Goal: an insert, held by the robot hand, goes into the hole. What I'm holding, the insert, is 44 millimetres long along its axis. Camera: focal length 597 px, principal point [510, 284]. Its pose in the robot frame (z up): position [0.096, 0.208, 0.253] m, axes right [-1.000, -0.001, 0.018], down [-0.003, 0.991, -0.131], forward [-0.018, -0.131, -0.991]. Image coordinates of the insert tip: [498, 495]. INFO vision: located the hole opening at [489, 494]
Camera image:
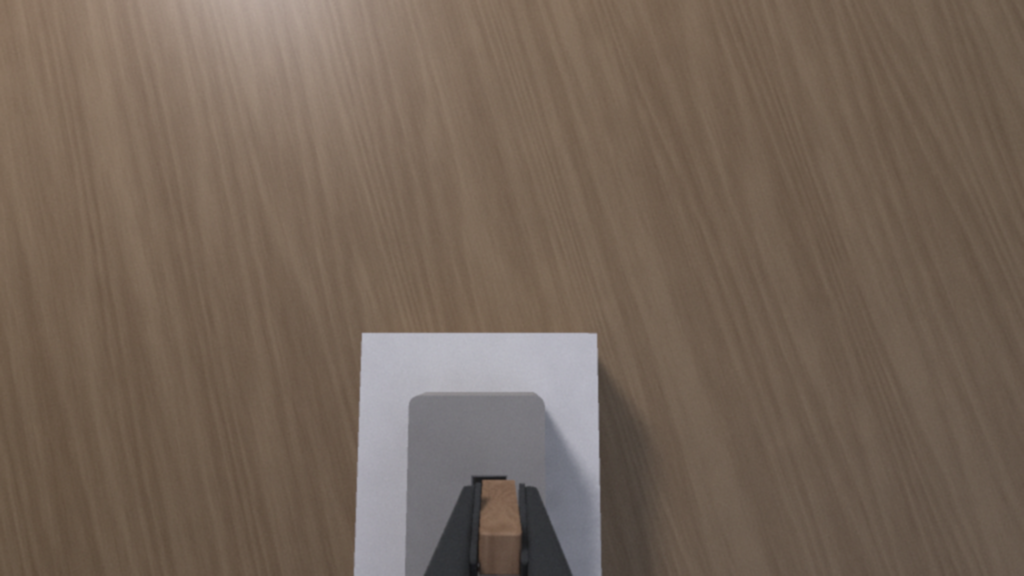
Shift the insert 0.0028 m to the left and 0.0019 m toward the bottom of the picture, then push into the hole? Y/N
No. Tilt the insert's tail end 5° toward the top of the picture, pivoting on its leading end. Then make that move, and push it straight in.
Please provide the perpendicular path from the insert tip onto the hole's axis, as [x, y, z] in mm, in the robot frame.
[2.8, 1.9, 0.0]
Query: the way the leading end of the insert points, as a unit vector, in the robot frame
[0.01, -0.08, -1.00]
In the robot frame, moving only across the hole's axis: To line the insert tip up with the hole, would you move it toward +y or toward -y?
+y
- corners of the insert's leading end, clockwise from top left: [484, 480], [512, 481], [512, 510], [483, 510]
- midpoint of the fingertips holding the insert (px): [499, 500]
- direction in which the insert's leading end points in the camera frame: [-0.03, 0.05, 1.00]
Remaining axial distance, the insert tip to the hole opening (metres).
Unclear from nearly end-on: probably 0.0000 to 0.0170 m. A side view would help.
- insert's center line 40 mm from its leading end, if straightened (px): [498, 533]
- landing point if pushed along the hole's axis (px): [498, 488]
